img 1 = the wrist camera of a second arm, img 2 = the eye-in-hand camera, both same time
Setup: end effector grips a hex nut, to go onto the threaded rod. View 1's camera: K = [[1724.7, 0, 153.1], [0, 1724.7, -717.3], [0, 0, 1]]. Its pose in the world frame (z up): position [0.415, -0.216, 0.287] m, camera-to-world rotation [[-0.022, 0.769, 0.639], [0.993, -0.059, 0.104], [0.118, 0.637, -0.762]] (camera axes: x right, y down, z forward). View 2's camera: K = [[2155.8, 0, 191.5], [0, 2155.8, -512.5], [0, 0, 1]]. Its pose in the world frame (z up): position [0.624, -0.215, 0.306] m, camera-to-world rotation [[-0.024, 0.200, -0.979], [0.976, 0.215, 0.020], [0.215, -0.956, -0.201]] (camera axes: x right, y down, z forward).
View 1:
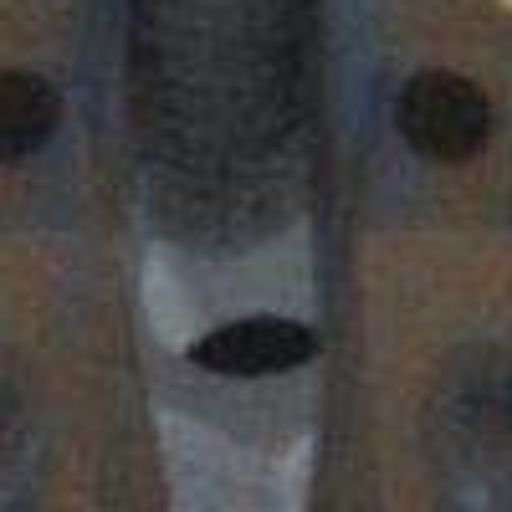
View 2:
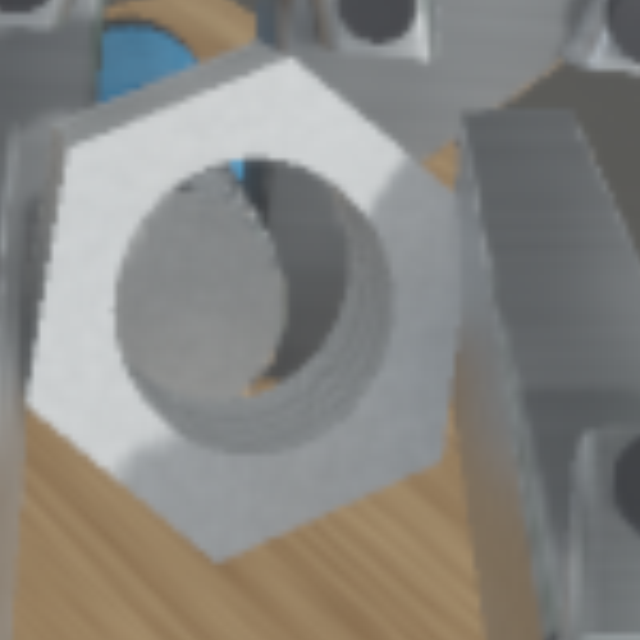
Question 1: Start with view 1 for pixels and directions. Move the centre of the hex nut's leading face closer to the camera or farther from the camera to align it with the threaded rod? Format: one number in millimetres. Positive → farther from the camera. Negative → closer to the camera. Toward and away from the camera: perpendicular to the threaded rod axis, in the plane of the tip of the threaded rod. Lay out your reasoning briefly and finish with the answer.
Leading end at (250, 279), threaded rod at (217, 180)
Gap along the axis ≈ 4.4 mm
Pushed straight on, it lands at (250, 222)
Its miss has a component of 41.1 px closer to the camera
Scale that way ≈ 13.76 px/mm
Offset = 41.1 / 13.76 = 3.0 mm
Answer: 3.0
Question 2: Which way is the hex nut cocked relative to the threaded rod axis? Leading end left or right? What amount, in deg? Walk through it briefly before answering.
Leading end at (250, 279)
10 mm back along its center line: (263, 405)
If it were straight, that would be at (251, 403)
The difference has a component of 12.0 px right
At about 16.32 px/mm, that's 12.0 / 16.32 = 0.7 mm
Its tail end leans asin(0.7 / 10) = 4° that way, so its leading end points left
Answer: 4° left
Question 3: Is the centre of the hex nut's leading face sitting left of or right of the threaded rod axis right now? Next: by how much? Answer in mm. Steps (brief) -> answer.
Leading end at (250, 279), threaded rod at (217, 180)
Gap along the axis ≈ 4.4 mm
Pushed straight on, it lands at (250, 222)
Its miss has a component of 32.5 px right
Scale that way ≈ 16.79 px/mm
Offset = 32.5 / 16.79 = 1.9 mm
Answer: 1.9 mm right
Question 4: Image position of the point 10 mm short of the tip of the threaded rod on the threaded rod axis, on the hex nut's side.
(218, 306)
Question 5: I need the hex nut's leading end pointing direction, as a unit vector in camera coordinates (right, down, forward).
[-0.10, -0.95, -0.30]
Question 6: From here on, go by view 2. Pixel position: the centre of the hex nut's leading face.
(222, 264)
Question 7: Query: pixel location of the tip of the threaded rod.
(176, 306)
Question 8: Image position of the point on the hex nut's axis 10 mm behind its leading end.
(254, 304)
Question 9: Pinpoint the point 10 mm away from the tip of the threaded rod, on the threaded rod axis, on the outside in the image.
(186, 350)
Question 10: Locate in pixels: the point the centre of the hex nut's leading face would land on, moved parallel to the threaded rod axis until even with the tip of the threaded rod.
(216, 248)
